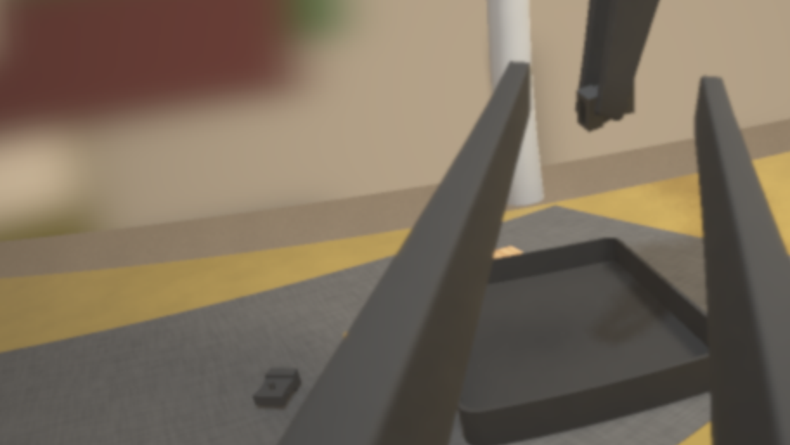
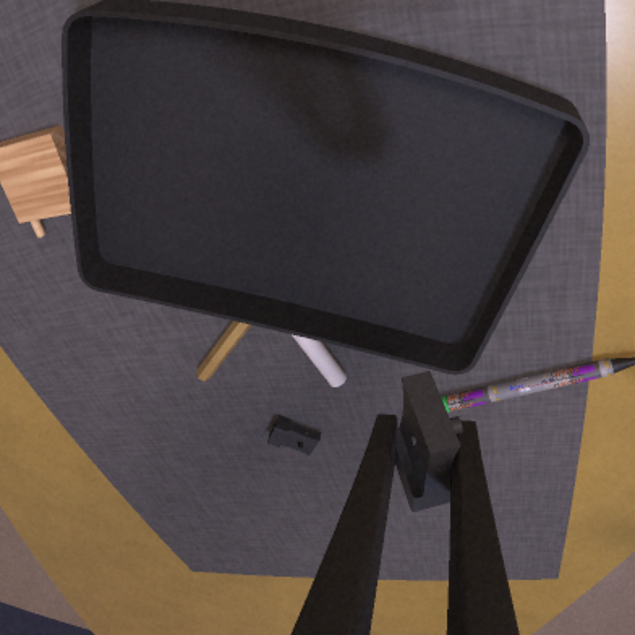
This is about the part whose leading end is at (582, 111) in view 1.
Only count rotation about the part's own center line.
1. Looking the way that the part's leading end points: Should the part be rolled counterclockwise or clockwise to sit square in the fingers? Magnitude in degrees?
clockwise, 22°
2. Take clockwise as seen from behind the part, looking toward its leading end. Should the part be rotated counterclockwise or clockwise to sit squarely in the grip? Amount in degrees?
clockwise, 22°
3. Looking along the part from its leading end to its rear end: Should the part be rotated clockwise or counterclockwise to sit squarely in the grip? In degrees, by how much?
counterclockwise, 22°
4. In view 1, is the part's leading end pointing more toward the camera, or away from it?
toward
